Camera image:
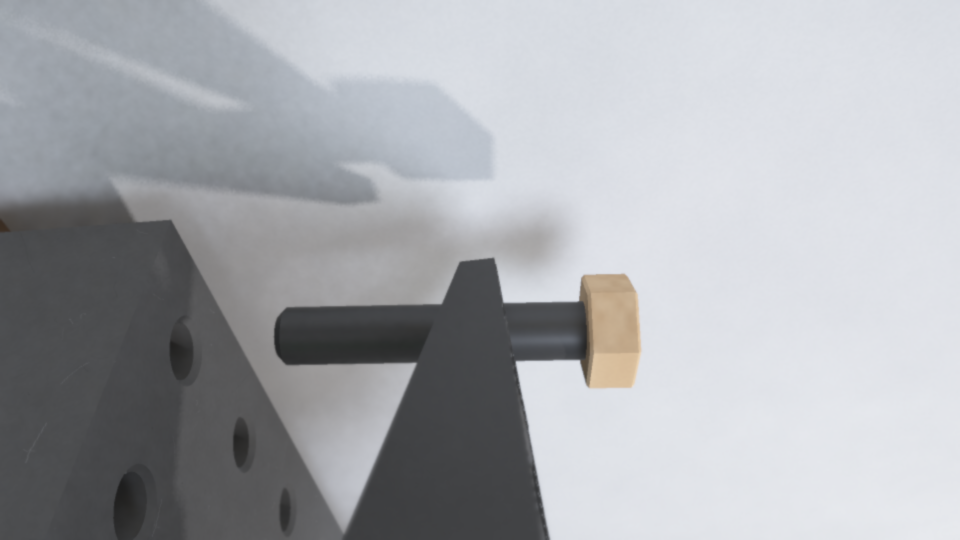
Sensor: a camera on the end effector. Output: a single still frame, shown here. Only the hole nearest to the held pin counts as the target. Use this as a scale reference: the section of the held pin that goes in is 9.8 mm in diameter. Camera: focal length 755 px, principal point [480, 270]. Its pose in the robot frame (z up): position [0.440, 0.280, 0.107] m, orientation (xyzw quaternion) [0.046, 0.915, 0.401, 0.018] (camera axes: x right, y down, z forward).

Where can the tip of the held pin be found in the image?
[280, 336]
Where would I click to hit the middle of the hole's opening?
[186, 350]
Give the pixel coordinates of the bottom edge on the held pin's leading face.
[279, 357]
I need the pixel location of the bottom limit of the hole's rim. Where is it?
[187, 379]
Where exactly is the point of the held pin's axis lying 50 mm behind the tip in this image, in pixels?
[577, 330]
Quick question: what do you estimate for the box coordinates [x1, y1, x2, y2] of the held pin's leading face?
[273, 315, 285, 357]
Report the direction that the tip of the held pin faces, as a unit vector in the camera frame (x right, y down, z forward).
[-1.00, 0.02, 0.02]
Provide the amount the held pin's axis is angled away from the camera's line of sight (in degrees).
74°
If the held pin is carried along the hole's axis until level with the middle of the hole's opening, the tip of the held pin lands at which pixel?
[180, 342]
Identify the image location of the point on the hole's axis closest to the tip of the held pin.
[284, 344]
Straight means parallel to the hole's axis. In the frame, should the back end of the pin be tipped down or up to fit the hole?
up
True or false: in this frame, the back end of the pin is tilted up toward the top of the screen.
False
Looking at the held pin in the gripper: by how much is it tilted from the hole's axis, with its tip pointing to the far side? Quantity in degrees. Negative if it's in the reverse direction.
-3
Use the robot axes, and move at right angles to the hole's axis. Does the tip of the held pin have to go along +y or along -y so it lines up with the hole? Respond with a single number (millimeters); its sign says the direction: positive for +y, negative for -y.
+2.6
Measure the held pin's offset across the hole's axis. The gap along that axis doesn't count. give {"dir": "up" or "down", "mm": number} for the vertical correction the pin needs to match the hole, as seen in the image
{"dir": "down", "mm": 1.5}
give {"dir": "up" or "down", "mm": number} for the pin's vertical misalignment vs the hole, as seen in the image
{"dir": "up", "mm": 1.5}
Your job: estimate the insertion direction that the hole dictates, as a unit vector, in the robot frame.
[1.00, 0.00, 0.00]
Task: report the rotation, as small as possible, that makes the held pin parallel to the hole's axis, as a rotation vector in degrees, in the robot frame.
[0, 0, 4]
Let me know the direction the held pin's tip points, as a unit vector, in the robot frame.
[1.00, -0.07, 0.00]
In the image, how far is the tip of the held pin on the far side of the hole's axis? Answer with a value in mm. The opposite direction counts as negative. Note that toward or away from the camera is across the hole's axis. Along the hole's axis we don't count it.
-2.2
